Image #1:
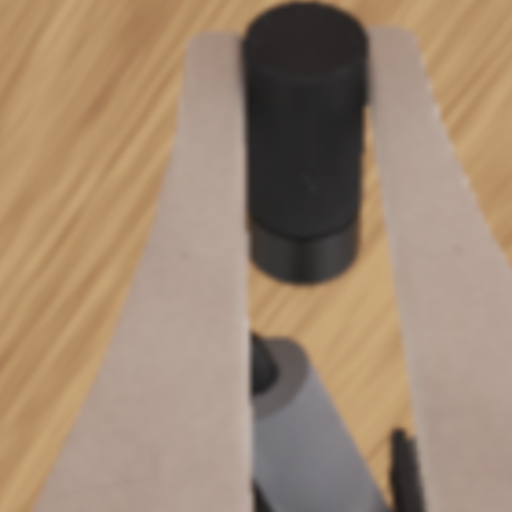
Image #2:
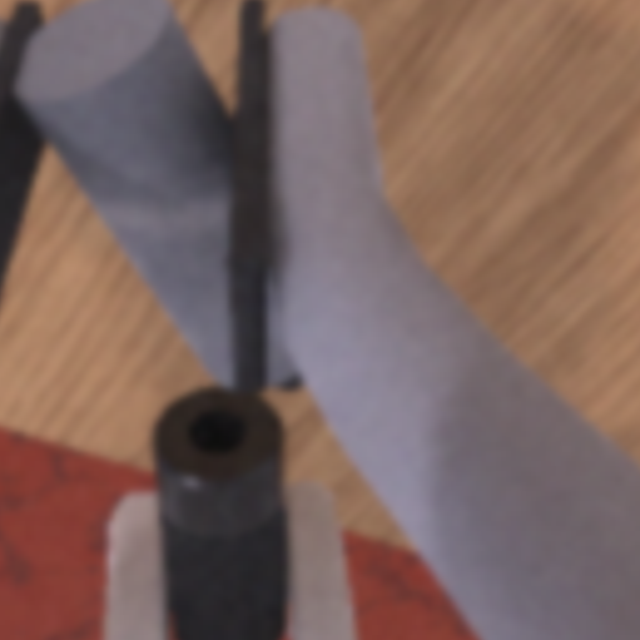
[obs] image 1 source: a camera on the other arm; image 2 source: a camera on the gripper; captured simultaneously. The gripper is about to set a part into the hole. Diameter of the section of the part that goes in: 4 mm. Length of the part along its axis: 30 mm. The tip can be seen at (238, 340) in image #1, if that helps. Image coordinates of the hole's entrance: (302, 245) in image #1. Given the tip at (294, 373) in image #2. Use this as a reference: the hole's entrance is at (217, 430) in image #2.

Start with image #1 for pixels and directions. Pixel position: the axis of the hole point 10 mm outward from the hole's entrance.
(301, 322)

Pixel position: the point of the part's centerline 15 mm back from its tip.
(299, 449)

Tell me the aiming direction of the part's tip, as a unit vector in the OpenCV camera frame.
[-0.37, -0.81, -0.46]

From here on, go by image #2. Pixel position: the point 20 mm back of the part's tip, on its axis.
(170, 173)

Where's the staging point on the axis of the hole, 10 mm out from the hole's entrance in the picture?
(211, 334)

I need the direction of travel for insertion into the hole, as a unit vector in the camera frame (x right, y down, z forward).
[0.02, 0.85, 0.53]

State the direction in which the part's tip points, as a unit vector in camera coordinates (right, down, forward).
[0.38, 0.73, 0.57]

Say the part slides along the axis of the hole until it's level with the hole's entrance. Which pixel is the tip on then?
(295, 458)

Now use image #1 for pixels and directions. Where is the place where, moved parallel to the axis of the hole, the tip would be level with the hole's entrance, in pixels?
(237, 272)

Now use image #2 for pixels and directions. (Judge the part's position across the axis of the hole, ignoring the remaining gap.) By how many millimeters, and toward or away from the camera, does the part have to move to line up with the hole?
3.0 mm away from the camera.

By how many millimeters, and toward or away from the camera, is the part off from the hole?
3.0 mm toward the camera.

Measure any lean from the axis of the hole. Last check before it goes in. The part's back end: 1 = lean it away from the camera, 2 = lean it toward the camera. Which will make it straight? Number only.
1

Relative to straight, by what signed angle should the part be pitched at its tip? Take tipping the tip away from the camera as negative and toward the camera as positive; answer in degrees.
+4°

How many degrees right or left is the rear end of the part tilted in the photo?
22° left.

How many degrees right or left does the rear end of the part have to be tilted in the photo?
22° right.

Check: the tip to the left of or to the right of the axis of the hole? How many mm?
5.8 mm right

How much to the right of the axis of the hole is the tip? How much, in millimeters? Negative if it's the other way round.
5.8

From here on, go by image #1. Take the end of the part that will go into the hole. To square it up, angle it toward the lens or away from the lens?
Toward the lens

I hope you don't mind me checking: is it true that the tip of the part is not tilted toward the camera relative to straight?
Yes

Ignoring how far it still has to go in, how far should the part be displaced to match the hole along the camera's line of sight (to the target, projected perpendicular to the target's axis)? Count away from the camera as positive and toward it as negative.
+3.2 mm

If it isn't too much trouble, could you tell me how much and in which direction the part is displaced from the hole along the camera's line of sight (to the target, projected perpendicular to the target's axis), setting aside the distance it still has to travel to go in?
3.2 mm toward the camera

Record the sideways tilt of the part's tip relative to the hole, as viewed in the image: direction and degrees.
Left, 22°

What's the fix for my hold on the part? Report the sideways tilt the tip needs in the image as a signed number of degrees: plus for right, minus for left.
22°
